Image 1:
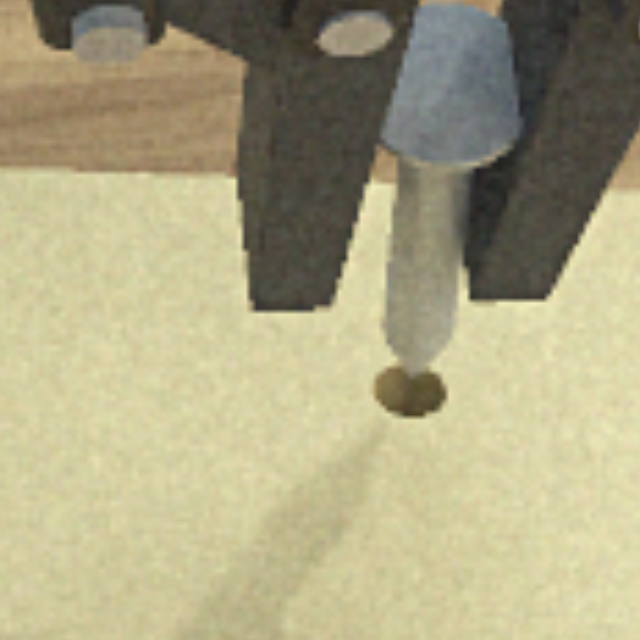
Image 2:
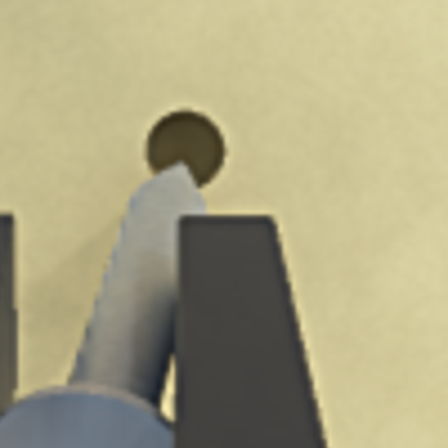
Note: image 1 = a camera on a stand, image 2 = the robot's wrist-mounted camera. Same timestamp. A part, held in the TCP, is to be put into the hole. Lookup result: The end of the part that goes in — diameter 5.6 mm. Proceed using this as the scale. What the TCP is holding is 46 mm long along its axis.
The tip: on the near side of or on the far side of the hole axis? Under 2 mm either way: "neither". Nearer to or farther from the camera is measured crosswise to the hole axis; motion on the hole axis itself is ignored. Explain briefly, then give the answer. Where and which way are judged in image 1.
Tip at [412, 372], hole at [409, 390]
Gap along the axis ≈ 3.2 mm
Pushed straight in, it lands at [408, 401]
Its miss has a component of 11.0 px to the near side
Scale that way ≈ 8.97 px/mm
Offset = 11.0 / 8.97 = 1.2 mm
Answer: neither
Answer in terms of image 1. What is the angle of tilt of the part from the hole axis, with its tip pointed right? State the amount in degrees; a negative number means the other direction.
1
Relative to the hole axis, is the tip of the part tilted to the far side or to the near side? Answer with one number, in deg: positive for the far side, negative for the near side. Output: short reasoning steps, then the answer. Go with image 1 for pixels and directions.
Tip at [412, 372]
30 mm back along its center line: [433, 193]
If it were straight, that would be at [454, 78]
The difference has a component of 96.9 px to the near side
At about 9.28 px/mm, that's 96.9 / 9.28 = 10.4 mm
Its tail end leans asin(10.4 / 30) = 20° that way, so its tip points to the far side
Answer: 20
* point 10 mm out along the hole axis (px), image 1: [422, 299]
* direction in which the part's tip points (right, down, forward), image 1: [0.02, 0.34, 0.94]
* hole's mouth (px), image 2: [185, 150]
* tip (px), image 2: [180, 168]
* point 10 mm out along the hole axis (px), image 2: [185, 156]
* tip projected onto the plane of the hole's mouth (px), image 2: [180, 166]
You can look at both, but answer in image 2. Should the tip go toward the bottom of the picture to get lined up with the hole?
no
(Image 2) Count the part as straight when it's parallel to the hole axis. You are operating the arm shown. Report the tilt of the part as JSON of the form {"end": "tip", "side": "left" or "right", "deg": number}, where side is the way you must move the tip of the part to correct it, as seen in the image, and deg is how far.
{"end": "tip", "side": "left", "deg": 6}
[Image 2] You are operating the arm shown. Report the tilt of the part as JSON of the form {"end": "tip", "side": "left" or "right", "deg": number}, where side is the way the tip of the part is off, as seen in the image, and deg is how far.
{"end": "tip", "side": "right", "deg": 6}
